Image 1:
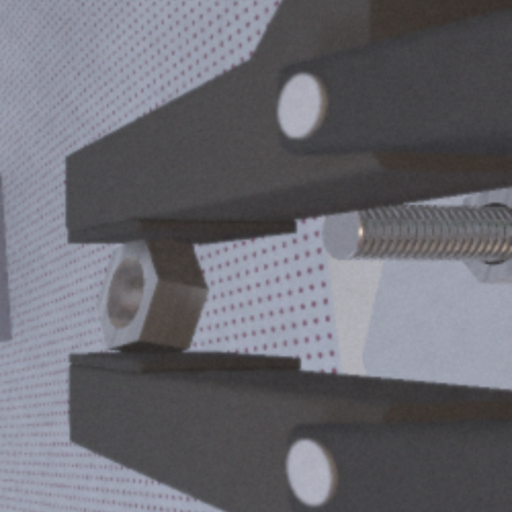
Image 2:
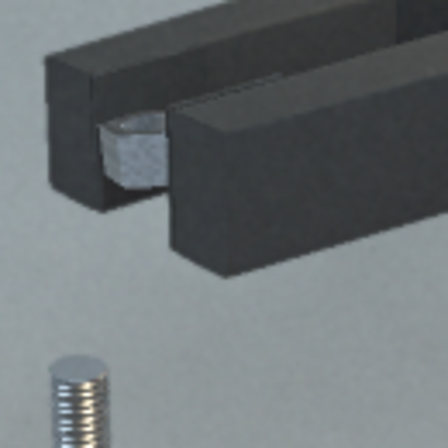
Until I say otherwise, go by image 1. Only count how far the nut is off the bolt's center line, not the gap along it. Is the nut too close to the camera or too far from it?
Too close
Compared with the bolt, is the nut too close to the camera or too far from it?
Too close
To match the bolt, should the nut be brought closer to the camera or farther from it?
Farther
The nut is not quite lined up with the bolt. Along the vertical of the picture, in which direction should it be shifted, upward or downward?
Upward
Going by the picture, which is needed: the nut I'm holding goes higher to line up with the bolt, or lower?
higher
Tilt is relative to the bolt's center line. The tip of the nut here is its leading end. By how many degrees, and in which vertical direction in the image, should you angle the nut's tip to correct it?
10° up
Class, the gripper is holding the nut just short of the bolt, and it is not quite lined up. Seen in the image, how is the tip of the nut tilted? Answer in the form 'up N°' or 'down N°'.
down 10°
